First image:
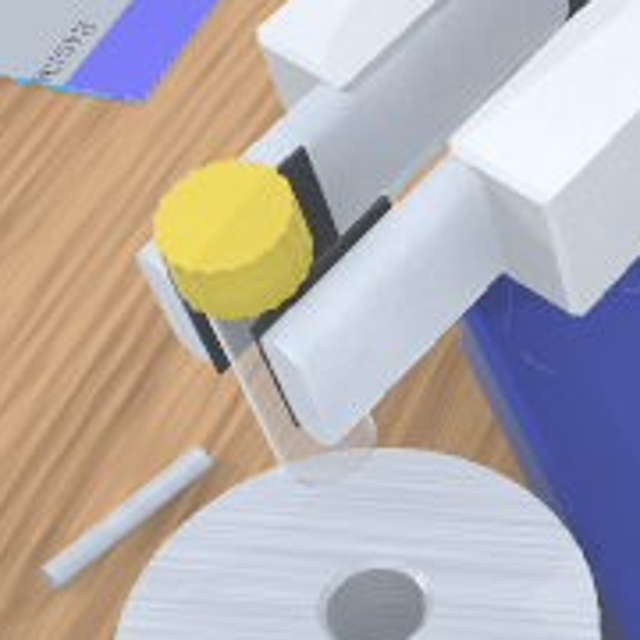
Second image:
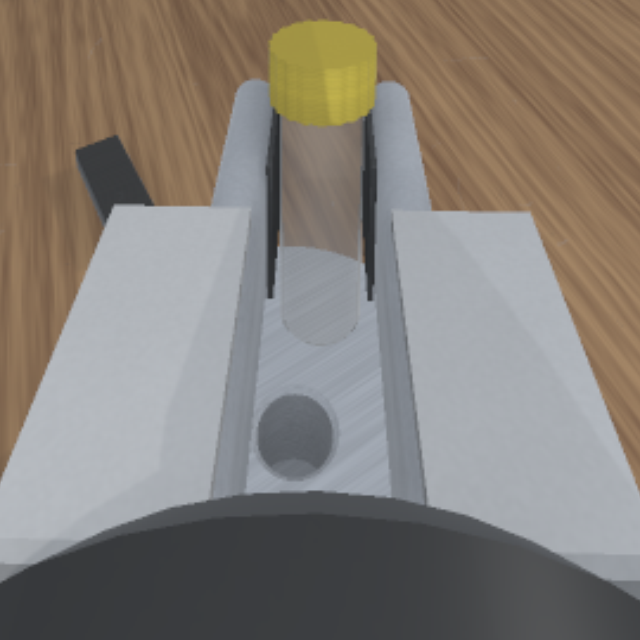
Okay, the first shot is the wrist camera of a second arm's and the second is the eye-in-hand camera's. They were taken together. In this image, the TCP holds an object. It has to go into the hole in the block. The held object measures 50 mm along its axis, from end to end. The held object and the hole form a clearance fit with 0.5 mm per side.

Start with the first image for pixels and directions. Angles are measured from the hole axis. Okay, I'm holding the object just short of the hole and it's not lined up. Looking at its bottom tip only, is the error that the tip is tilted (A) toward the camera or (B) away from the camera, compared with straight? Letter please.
B
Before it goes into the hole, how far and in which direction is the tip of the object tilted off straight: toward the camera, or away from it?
7° away from the camera
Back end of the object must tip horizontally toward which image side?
Right
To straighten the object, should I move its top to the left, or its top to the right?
Top to the right
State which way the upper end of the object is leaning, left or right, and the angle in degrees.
Left, 7 degrees
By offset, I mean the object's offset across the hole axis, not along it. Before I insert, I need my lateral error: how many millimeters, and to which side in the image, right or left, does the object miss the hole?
2.0 mm, left
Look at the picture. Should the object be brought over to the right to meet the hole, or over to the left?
right
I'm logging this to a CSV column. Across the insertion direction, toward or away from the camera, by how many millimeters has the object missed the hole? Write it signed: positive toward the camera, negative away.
-3.0
